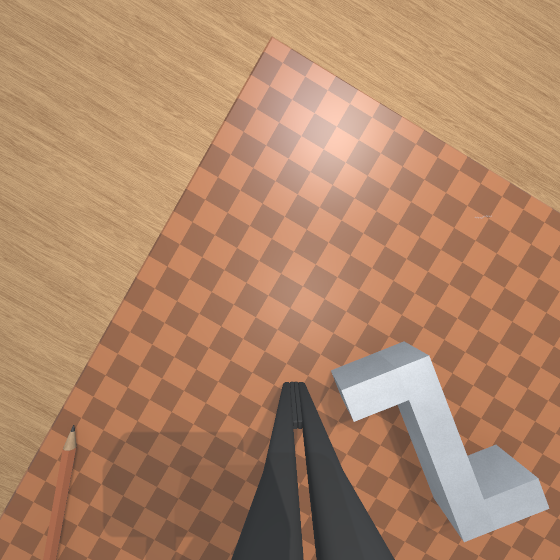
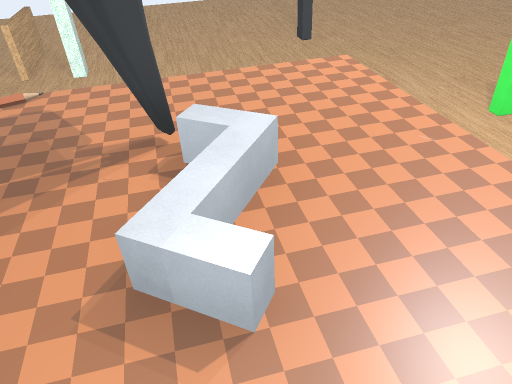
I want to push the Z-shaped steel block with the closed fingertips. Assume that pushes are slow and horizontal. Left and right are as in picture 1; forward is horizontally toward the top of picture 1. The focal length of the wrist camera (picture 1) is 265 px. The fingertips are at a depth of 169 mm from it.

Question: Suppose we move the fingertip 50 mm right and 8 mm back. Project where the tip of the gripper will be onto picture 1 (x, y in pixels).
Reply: [371, 395]

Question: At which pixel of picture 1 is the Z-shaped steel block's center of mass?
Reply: [431, 434]

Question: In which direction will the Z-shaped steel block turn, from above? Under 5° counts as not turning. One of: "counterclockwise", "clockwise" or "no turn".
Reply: clockwise

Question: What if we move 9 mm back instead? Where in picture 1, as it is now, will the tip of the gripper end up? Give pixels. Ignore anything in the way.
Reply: [293, 398]

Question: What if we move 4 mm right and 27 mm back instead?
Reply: [299, 426]

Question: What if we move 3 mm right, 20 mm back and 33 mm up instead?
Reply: [303, 449]

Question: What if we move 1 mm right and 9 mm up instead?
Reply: [296, 392]

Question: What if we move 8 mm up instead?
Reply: [294, 390]

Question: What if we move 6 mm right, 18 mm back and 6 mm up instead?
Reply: [303, 418]
